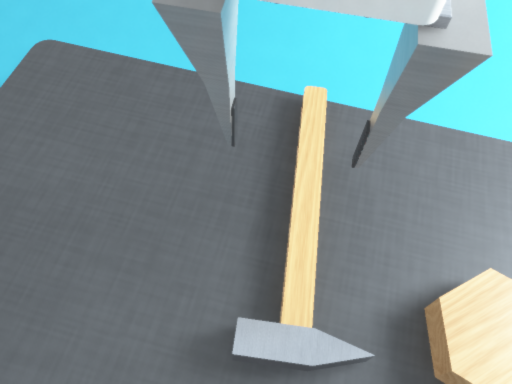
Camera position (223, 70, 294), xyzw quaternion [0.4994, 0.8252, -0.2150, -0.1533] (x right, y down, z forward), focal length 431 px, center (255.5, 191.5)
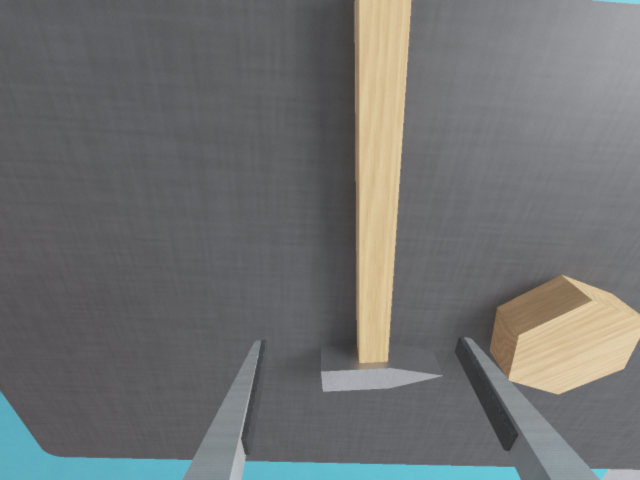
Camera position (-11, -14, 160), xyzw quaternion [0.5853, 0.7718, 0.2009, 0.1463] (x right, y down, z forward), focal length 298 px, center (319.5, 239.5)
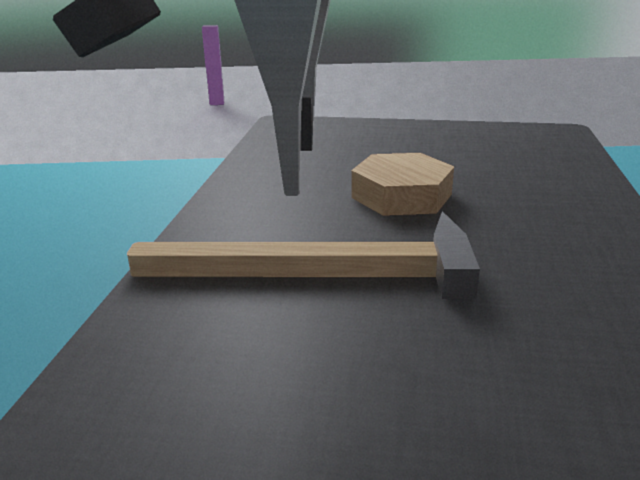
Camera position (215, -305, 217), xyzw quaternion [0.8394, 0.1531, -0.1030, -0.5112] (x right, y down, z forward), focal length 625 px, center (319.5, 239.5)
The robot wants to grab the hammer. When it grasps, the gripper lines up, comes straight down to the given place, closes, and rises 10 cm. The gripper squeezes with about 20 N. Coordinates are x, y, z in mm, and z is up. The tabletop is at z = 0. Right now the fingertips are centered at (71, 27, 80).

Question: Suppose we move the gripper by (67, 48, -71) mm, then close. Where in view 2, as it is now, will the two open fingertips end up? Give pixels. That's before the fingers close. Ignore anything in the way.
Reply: (330, 343) and (431, 342)

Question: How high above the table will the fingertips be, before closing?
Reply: 9 mm

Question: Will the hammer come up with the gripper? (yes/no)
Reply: yes
